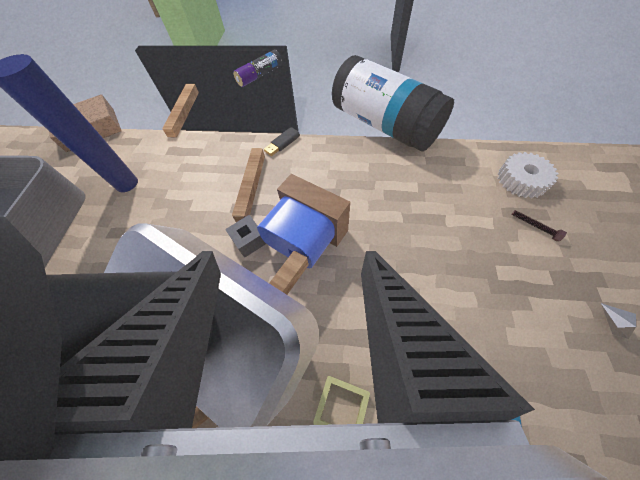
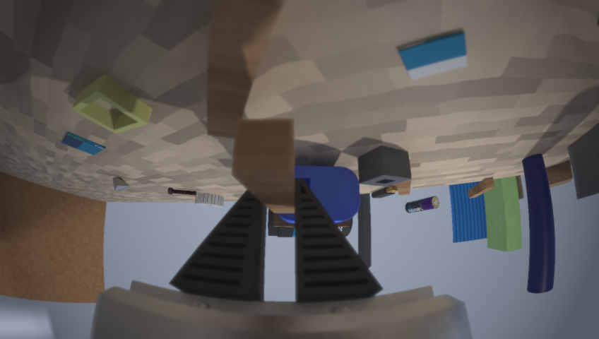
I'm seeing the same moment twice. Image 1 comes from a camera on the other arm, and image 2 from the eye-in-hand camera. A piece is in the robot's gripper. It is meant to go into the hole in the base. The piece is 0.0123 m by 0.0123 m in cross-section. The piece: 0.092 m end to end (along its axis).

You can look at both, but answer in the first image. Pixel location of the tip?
(302, 257)
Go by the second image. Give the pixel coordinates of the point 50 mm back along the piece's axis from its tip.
(278, 186)
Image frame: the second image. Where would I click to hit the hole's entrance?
(300, 188)
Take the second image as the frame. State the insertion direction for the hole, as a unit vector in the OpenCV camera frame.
[-0.04, 0.28, 0.96]
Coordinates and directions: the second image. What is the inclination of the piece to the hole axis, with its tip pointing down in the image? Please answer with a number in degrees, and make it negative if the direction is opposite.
0
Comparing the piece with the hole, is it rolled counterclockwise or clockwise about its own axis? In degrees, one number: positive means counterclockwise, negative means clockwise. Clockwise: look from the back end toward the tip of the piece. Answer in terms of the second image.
1
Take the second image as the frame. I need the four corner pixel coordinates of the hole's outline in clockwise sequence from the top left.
(289, 177), (310, 178), (310, 198), (289, 198)
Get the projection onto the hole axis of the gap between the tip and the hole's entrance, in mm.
1.4 mm
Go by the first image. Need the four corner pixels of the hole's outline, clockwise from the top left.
(287, 248), (300, 255), (302, 262), (289, 255)
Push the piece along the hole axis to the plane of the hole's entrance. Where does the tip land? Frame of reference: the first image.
(303, 255)
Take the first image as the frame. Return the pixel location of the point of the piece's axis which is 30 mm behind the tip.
(278, 288)
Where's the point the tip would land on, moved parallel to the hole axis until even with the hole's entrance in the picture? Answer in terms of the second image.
(284, 203)
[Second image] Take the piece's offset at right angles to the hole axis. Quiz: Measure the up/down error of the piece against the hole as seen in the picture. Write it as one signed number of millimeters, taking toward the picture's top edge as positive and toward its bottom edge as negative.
-9.6 mm
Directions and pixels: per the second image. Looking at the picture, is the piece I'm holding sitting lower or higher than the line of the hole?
lower
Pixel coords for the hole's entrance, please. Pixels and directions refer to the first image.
(295, 255)
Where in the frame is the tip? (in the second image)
(284, 203)
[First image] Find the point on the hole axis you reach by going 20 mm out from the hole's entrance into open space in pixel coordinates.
(280, 274)
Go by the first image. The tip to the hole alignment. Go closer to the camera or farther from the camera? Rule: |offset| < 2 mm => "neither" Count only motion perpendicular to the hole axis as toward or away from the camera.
farther
